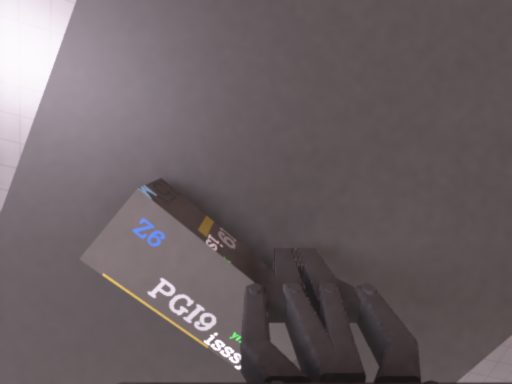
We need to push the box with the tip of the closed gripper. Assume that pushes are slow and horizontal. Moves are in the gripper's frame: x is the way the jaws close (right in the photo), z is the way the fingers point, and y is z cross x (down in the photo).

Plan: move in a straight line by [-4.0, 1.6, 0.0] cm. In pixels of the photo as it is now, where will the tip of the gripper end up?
[222, 281]

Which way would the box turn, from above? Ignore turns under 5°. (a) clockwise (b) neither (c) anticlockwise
b

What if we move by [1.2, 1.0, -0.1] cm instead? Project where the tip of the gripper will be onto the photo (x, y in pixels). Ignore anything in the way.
[315, 272]

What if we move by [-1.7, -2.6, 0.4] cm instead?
[264, 208]

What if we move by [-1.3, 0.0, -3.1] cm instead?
[277, 296]
